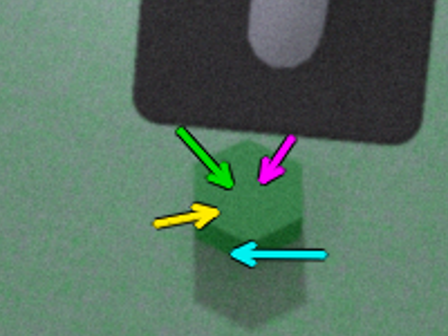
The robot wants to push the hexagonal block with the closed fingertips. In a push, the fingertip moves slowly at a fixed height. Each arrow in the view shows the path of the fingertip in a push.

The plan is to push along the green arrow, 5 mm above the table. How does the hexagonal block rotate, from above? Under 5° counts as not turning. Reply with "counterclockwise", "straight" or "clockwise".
straight
